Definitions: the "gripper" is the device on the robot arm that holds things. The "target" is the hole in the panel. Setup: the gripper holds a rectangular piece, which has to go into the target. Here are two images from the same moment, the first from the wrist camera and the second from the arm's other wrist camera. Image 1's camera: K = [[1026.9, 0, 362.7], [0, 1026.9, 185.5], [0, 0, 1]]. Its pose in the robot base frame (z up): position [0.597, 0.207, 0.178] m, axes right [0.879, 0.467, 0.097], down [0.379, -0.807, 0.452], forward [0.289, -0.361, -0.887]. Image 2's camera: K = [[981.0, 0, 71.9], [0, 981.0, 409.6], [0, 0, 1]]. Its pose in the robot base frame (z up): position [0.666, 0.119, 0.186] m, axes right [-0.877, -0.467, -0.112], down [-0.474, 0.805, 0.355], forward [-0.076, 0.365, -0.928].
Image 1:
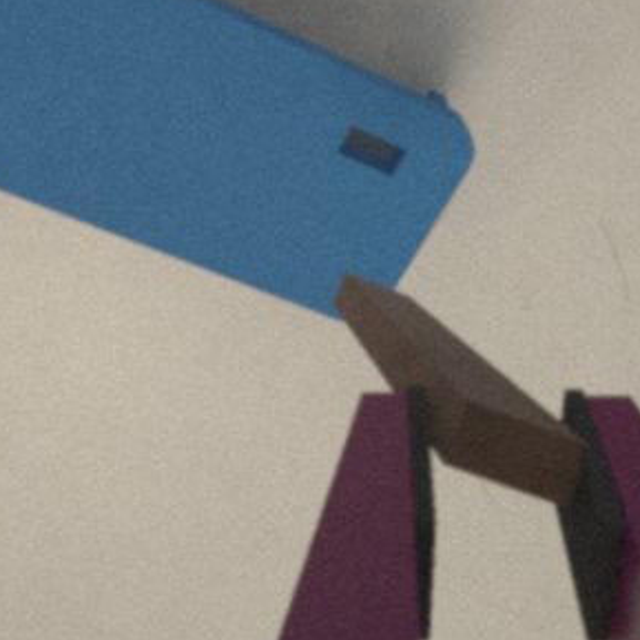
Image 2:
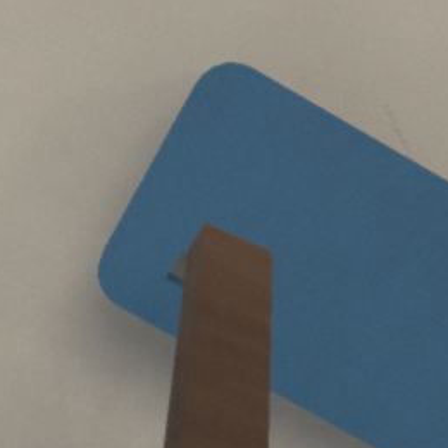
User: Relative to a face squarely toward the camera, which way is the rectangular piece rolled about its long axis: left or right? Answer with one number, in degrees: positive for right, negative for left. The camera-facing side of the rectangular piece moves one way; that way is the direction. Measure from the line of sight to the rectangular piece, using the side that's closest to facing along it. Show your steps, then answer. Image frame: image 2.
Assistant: Across its tip, its midline runs from (196, 236) to (263, 265)
Square to the camera, that would run from (192, 249) to (268, 253)
So it's rolled about 24° right
So: 24
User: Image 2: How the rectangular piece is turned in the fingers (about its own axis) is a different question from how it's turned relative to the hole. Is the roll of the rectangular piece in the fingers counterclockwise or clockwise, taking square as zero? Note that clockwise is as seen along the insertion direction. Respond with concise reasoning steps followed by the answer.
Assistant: Across its tip, its midline runs from (196, 236) to (263, 265)
Square in the fingers, that would run from (192, 247) to (268, 255)
So it's rolled about 21° clockwise
So: clockwise
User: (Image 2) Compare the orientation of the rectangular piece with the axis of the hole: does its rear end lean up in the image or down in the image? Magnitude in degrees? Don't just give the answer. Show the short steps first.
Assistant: Tip at (230, 251)
30 mm back along its center line: (218, 405)
If it were straight, that would be at (240, 308)
The difference has a component of 105.0 px down in the image
At about 8.6 px/mm, that's 105.0 / 8.6 = 12.2 mm
Its rear end leans asin(12.2 / 30) = 24° that way, so its tip points up in the image
So: down, 24 deg
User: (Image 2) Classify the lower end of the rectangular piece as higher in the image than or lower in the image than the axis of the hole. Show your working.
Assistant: Tip at (230, 251), hole at (201, 279)
Gap along the axis ≈ 28.2 mm
Pushed straight in, it lands at (223, 215)
Its miss has a component of 64.5 px up in the image
Scale that way ≈ 6.04 px/mm
Offset = 64.5 / 6.04 = 10.7 mm
So: higher
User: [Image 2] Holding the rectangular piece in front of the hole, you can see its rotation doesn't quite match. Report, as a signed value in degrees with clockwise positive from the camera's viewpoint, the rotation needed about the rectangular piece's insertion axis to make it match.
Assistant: +3 degrees
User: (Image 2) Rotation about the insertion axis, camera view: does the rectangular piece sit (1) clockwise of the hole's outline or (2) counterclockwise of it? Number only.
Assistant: 2
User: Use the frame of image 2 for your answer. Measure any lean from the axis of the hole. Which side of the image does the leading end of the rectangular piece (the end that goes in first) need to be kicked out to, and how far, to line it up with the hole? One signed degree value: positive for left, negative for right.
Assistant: 3°
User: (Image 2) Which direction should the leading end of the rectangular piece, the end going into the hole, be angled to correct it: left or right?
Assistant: left
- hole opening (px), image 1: (372, 151)
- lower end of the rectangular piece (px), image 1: (371, 300)
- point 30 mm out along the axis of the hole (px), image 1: (394, 241)
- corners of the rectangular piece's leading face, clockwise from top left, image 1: (345, 271), (409, 295), (396, 328), (332, 304)
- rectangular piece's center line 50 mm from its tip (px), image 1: (446, 380)
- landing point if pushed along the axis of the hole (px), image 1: (353, 209)
